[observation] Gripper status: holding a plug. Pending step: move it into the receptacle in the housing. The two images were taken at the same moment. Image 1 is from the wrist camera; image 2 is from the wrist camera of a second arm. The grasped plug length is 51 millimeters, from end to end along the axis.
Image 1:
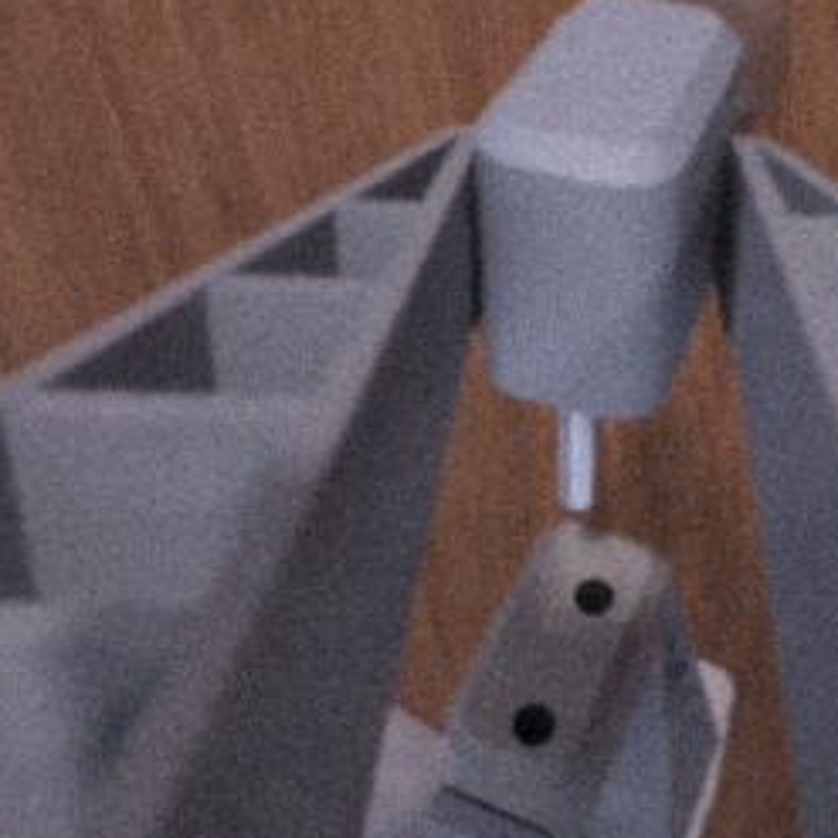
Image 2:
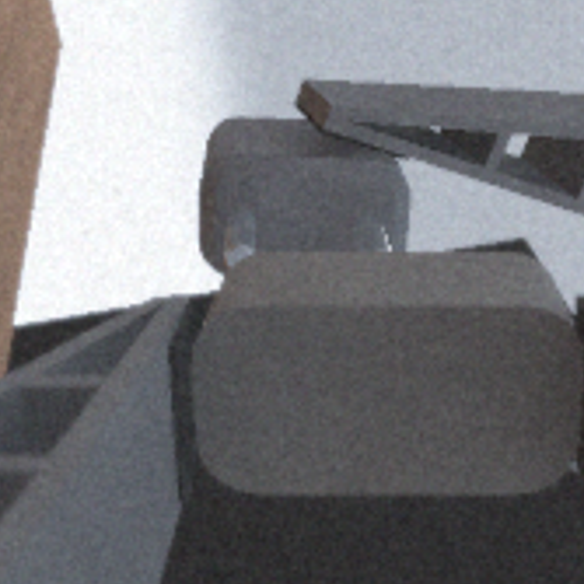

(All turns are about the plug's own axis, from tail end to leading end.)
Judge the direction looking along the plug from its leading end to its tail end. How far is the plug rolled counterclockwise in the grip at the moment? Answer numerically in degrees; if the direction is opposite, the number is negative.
+17
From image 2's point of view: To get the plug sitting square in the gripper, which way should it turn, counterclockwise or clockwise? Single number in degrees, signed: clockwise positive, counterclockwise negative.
+17
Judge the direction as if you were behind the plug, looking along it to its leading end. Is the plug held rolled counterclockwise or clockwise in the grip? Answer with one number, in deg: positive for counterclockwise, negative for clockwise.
-17
